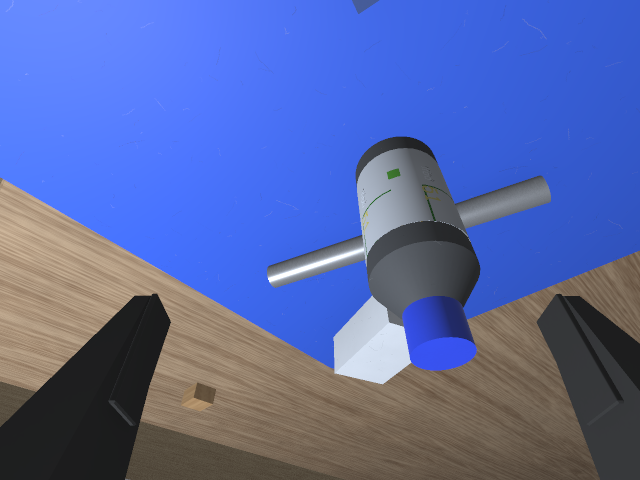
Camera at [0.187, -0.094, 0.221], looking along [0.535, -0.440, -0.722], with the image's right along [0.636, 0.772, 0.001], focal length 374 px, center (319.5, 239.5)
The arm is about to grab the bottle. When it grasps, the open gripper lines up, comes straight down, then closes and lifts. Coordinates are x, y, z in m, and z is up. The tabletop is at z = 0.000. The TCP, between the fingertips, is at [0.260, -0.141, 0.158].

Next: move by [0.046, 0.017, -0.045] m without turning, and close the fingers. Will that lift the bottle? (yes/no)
no
